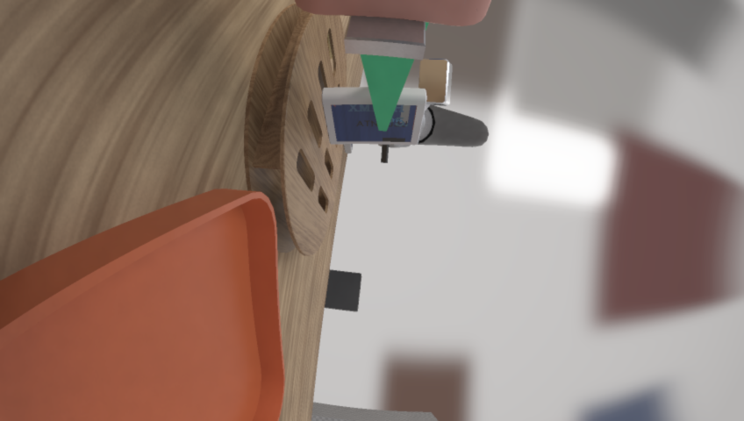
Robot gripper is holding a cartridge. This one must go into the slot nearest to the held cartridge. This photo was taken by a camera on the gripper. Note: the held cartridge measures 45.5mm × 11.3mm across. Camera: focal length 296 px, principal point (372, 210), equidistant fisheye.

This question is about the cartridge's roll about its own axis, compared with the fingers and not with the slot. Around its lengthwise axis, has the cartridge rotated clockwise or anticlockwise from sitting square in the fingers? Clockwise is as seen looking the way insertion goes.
clockwise
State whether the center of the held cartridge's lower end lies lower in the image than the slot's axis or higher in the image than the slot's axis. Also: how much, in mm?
6 mm higher
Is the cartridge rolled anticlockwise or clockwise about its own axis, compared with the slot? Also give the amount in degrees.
11 degrees clockwise
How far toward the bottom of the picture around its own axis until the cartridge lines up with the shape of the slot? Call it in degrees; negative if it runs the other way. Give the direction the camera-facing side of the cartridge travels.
11
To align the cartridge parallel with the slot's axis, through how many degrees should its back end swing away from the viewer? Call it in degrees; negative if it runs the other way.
-2
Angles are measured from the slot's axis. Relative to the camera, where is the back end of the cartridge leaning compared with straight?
Away from the camera
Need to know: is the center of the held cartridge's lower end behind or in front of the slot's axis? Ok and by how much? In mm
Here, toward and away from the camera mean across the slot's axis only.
Unclear from this view: probably between 10 mm in front and 2 mm behind. I'd look again from closer, or from another side.
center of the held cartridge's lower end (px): (326, 117)
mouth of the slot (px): (315, 126)
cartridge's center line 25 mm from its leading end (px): (367, 117)
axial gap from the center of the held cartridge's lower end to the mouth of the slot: 7 mm
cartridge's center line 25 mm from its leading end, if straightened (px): (367, 120)
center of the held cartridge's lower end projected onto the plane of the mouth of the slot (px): (314, 117)
